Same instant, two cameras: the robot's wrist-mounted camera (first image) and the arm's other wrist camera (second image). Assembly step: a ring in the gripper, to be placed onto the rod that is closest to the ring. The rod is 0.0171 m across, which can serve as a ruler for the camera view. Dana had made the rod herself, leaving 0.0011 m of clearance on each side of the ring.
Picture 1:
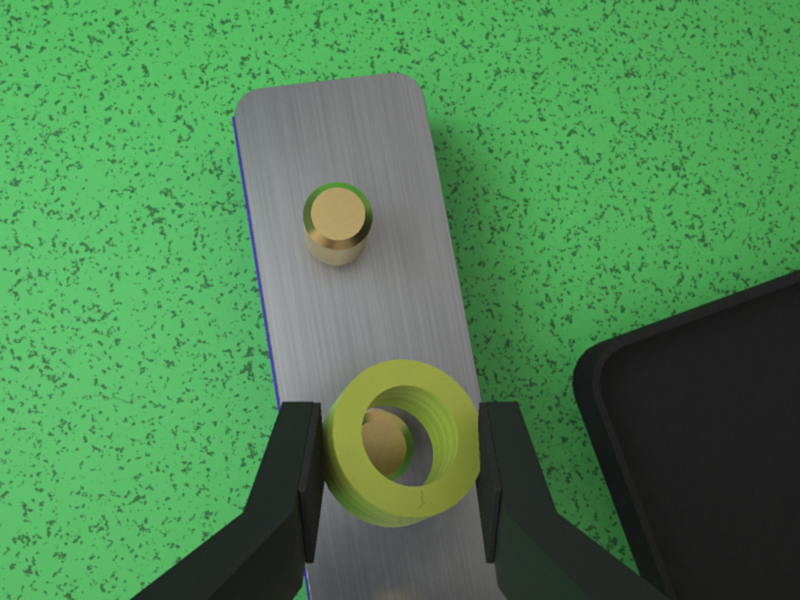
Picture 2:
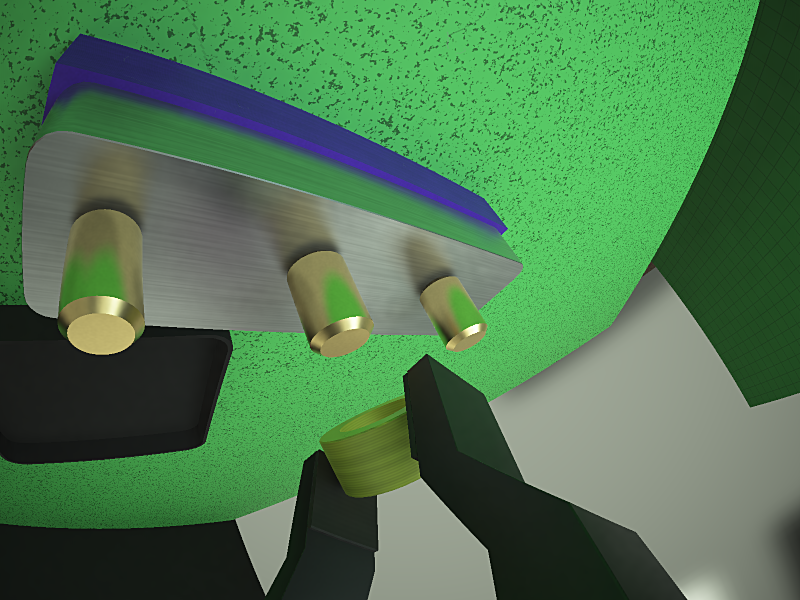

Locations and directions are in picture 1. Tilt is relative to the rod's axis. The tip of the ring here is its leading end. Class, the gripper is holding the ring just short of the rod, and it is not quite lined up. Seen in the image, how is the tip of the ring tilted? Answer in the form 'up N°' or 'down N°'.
down 18.3°
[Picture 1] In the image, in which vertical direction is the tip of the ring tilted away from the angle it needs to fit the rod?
Down
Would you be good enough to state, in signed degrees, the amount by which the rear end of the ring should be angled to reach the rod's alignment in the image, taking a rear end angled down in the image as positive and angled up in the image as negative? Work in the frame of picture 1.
+18.3°
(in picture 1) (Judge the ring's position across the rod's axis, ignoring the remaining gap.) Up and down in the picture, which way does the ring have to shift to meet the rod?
Down
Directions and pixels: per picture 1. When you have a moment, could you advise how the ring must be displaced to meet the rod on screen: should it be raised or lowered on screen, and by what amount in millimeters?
Lowered, 1.2 mm
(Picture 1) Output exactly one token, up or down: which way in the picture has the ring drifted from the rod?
up
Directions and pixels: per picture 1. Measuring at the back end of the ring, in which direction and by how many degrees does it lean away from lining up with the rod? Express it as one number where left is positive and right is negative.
-11.7°
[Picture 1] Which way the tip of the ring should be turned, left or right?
It should be turned to the right.
